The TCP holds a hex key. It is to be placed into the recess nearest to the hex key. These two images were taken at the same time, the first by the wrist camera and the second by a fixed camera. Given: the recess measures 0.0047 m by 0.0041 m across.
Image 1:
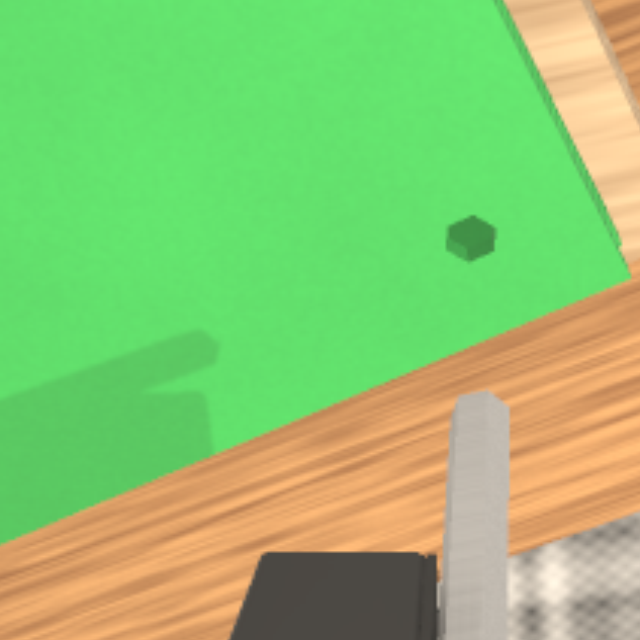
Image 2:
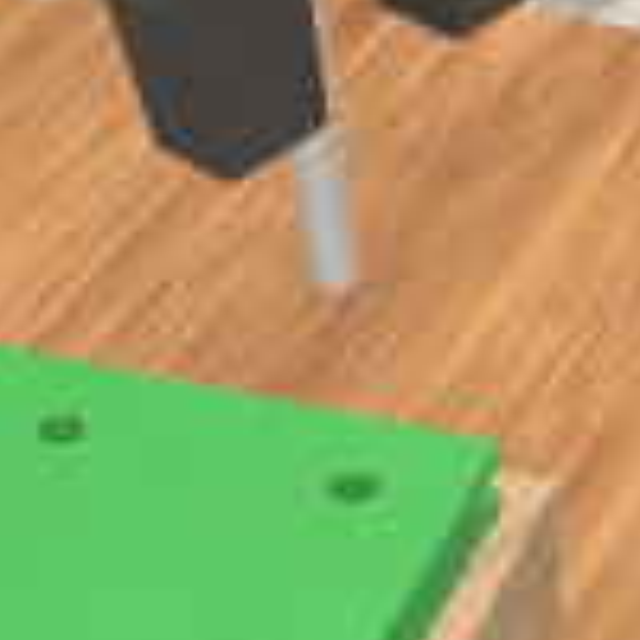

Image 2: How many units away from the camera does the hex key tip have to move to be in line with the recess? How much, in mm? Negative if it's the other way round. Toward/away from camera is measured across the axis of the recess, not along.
1
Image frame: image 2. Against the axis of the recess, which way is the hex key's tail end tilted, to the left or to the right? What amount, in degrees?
4° left
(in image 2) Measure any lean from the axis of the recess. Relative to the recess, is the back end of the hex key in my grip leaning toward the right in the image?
No
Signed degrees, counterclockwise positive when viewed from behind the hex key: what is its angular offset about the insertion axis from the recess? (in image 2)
-10
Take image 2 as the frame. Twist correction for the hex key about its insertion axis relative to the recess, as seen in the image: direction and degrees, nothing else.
counterclockwise 10°
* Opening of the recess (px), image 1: (470, 238)
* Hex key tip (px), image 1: (479, 411)
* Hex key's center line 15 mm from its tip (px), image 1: (474, 559)
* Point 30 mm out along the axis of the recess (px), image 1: (501, 476)
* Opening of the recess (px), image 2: (354, 487)
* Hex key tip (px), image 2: (335, 280)
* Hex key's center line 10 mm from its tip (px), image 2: (319, 180)
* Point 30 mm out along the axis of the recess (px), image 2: (333, 193)
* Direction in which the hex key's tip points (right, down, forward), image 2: [0.06, 0.69, 0.72]
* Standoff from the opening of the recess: 22 mm
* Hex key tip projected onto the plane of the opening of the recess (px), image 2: (351, 494)
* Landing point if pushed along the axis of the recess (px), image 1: (460, 244)
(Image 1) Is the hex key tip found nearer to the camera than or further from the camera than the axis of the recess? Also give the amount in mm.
0 mm
